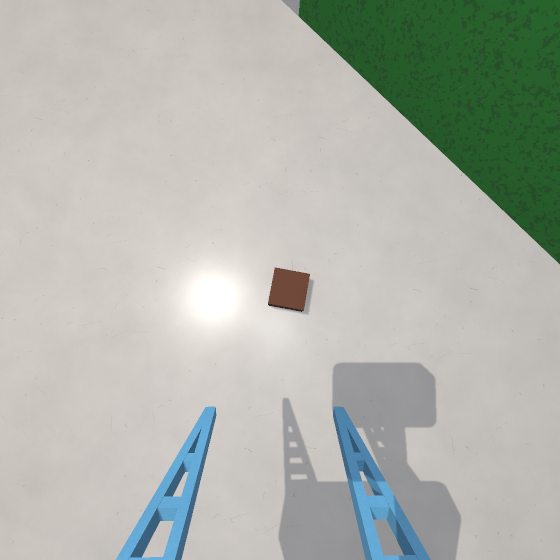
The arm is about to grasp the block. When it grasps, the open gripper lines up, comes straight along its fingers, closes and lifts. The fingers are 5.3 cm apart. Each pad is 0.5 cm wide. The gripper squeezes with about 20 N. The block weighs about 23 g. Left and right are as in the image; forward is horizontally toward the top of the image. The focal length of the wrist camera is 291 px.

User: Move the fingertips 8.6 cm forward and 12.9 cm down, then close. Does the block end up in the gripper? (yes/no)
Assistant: no

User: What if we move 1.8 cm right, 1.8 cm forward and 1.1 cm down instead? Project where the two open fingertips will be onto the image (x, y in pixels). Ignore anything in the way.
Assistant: (258, 366) and (364, 366)

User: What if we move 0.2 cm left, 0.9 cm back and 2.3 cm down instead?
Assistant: (221, 417) and (322, 417)
